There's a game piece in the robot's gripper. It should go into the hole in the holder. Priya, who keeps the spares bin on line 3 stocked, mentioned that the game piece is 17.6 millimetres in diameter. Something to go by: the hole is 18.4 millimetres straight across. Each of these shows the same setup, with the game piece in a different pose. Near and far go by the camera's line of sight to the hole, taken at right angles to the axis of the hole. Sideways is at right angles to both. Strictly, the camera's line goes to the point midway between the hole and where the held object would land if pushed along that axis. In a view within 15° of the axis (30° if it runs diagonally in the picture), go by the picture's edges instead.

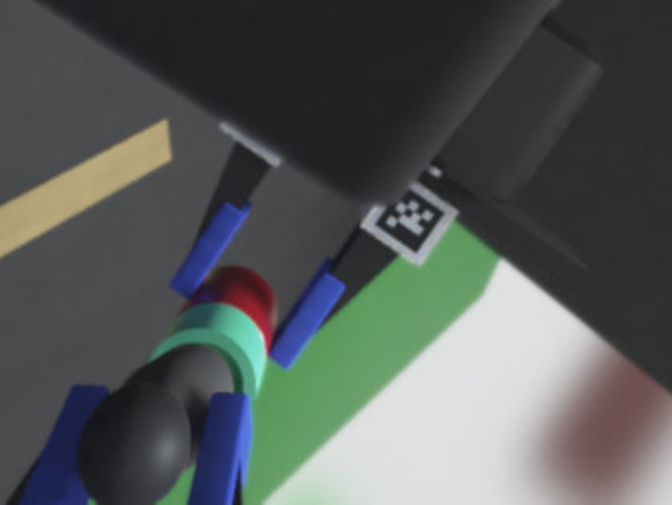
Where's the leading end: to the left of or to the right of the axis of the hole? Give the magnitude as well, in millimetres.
2 mm left
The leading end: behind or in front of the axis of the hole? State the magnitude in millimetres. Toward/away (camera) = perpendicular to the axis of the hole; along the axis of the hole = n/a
3 mm in front
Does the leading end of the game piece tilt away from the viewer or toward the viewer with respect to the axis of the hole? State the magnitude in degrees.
17.5° away

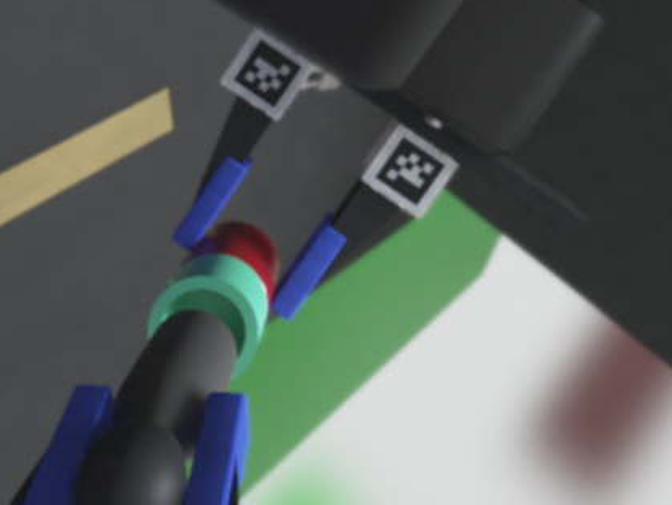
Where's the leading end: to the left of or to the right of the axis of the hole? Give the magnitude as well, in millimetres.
0 mm
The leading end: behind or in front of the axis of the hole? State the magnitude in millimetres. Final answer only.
0 mm
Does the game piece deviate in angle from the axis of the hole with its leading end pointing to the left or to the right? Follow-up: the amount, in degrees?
0.0°
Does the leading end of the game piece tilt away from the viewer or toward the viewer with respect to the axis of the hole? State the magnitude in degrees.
0.0°

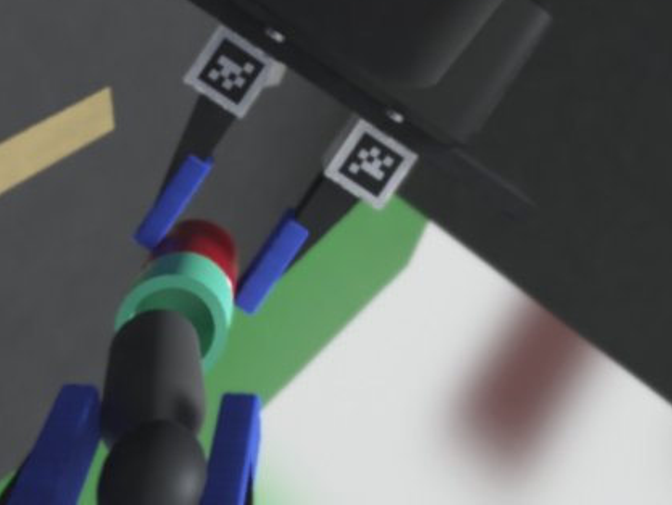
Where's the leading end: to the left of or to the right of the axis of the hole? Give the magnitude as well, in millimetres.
2 mm left
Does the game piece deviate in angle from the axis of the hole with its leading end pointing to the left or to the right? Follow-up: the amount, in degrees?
10.4° left

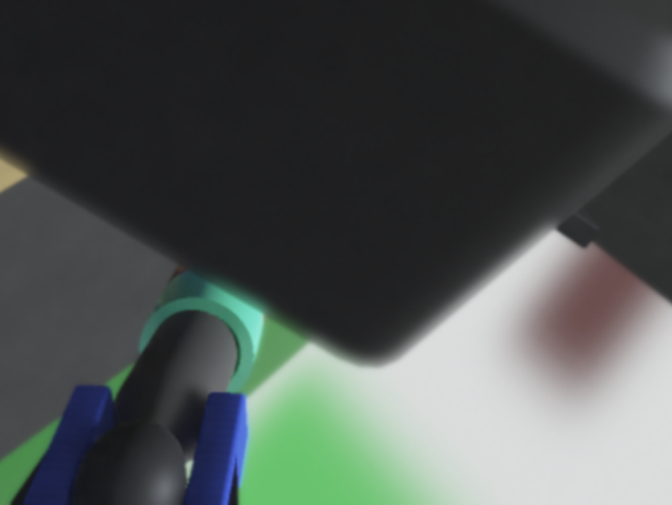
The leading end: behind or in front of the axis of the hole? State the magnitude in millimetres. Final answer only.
2 mm in front
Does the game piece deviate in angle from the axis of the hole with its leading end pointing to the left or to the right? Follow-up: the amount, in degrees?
2.4° right
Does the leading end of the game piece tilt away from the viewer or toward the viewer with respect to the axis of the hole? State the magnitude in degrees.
6.3° away
